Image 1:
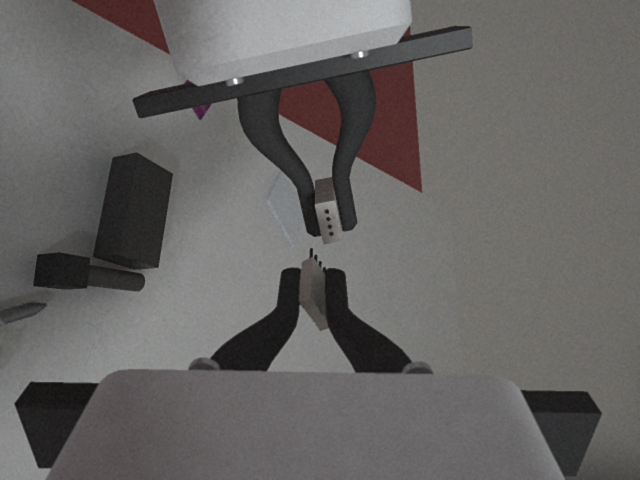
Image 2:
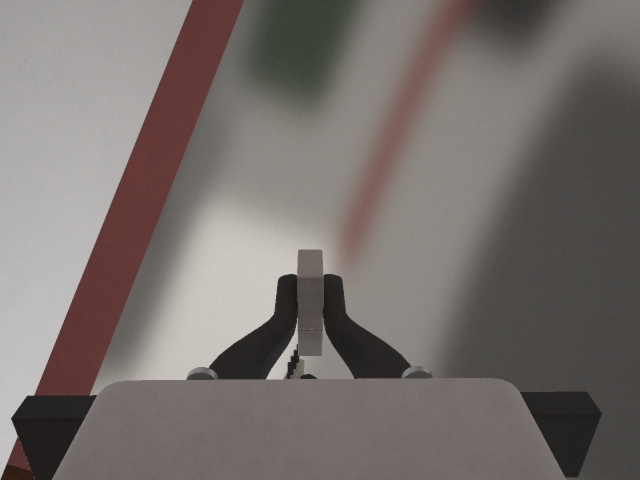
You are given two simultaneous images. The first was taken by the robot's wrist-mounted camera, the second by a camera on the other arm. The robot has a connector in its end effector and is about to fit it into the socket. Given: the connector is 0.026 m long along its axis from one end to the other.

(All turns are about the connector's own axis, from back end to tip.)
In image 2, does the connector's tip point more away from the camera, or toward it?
Toward
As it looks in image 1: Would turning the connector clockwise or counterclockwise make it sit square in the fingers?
Clockwise
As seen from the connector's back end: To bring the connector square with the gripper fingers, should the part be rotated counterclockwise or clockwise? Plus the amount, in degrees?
Clockwise, 31.2°
